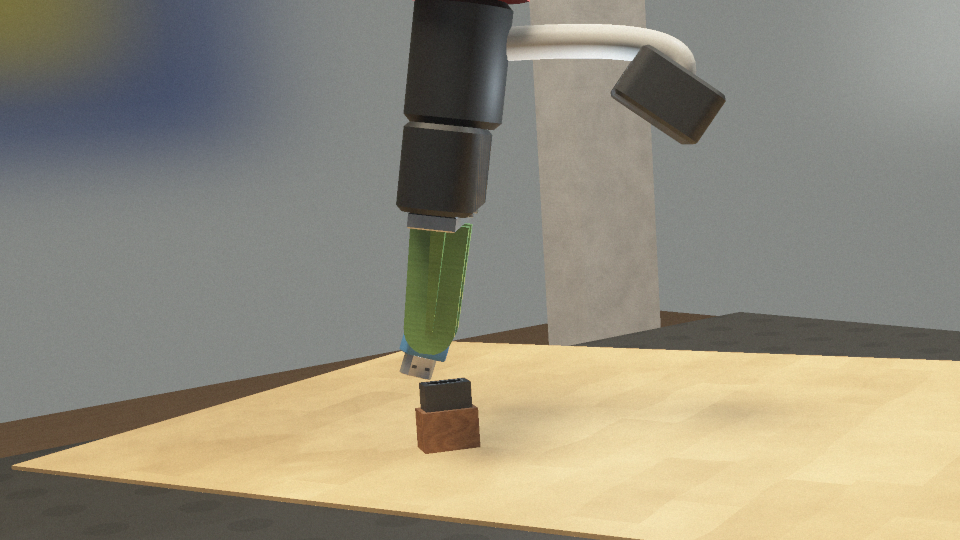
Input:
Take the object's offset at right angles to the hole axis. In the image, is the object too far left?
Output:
Yes

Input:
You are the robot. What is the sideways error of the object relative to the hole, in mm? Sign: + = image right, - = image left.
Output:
-11.9 mm

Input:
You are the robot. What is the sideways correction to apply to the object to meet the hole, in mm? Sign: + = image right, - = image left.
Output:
+11.9 mm

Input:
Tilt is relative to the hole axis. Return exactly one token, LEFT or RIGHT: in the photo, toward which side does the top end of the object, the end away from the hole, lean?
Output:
RIGHT
